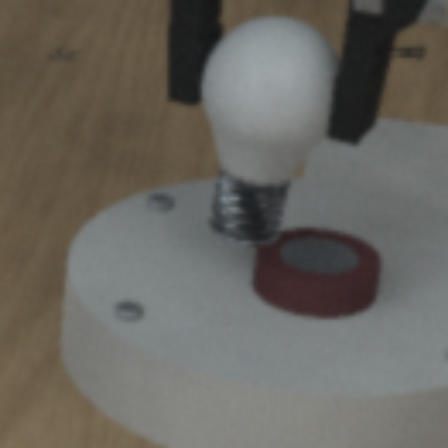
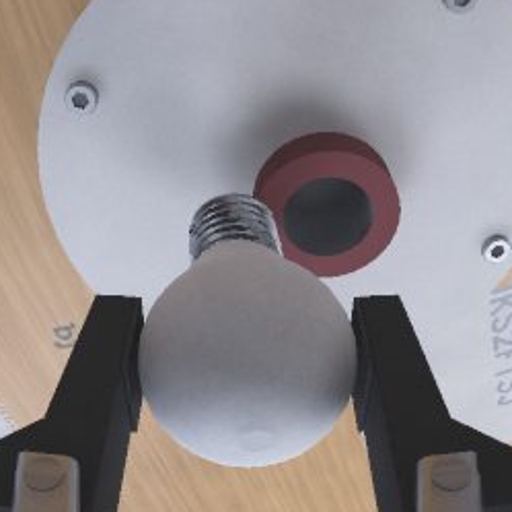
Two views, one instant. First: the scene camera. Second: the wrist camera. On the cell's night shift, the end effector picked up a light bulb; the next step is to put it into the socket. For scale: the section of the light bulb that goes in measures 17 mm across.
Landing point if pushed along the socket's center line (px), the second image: (232, 223)
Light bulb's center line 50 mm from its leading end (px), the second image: (255, 427)
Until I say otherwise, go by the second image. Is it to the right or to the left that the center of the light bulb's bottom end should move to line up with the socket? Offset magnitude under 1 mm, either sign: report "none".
Right
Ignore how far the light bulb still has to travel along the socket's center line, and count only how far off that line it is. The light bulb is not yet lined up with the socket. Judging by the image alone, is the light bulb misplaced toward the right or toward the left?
Toward the left
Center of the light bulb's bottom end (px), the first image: (243, 230)
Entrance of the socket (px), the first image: (319, 255)
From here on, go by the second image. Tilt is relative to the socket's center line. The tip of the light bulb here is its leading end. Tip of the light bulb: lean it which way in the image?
Right
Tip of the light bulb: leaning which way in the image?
Left
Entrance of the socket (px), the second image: (327, 218)
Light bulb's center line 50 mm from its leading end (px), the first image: (284, 33)
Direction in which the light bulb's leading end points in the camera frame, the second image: [-0.08, -0.34, 0.94]
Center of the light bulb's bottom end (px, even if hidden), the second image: (232, 229)
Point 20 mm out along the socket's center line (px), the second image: (340, 278)
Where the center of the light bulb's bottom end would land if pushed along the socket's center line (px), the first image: (242, 238)
